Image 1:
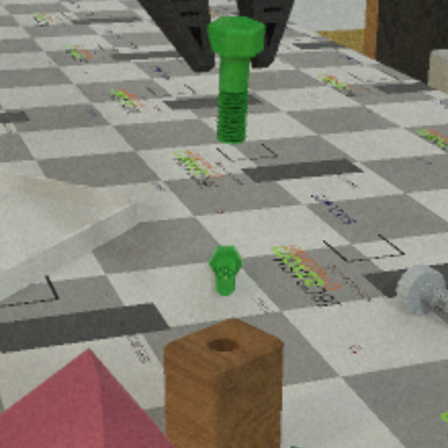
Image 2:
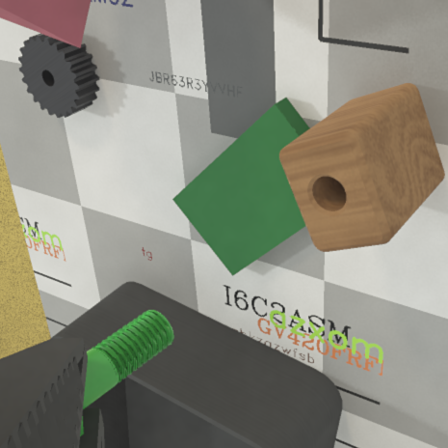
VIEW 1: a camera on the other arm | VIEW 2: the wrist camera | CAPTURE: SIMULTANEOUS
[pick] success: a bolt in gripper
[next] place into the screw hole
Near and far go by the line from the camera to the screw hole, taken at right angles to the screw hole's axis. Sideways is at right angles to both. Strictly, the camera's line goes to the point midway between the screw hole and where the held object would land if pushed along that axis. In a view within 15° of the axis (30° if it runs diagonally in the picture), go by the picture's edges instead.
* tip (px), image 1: (231, 139)
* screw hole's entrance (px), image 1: (223, 342)
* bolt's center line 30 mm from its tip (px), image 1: (236, 25)
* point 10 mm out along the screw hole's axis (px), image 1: (223, 311)
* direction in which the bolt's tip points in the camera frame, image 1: [-0.06, 0.85, 0.52]
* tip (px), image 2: (159, 326)
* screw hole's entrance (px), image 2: (327, 195)
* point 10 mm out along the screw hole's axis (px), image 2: (308, 212)
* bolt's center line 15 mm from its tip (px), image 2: (99, 369)
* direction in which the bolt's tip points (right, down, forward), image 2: [0.62, -0.46, 0.64]
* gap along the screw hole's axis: 61.6 mm
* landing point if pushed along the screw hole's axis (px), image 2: (314, 194)
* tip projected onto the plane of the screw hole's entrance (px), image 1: (229, 348)
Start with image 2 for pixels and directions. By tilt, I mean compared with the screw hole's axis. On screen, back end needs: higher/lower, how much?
Lower, 5°
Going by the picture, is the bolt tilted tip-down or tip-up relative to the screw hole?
tip-down
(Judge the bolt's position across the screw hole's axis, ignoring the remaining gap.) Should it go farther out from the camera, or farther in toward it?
Farther in toward the camera, 2.9 mm.
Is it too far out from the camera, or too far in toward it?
Too far out from the camera, 2.9 mm.
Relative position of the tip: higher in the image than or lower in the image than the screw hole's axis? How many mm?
higher, 2.5 mm
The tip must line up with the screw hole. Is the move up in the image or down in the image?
down
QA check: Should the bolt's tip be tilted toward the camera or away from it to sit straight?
The tip should be tilted 4° away from the camera.
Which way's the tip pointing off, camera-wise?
Toward the camera.
